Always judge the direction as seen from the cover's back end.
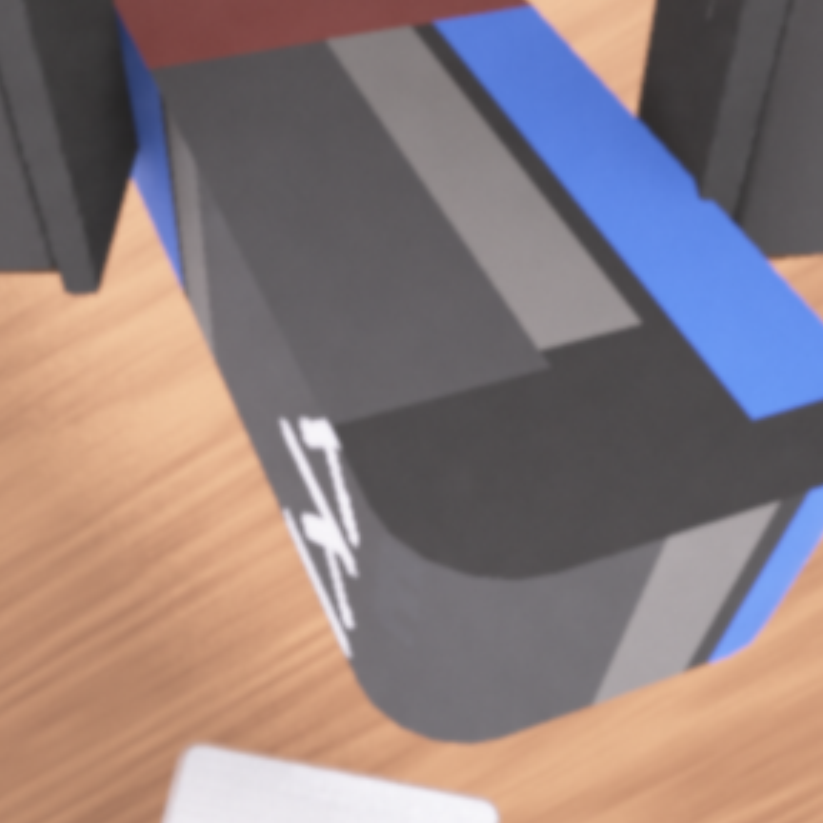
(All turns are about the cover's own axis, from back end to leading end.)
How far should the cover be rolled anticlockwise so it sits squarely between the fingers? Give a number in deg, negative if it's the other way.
-22
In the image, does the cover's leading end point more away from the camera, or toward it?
Away
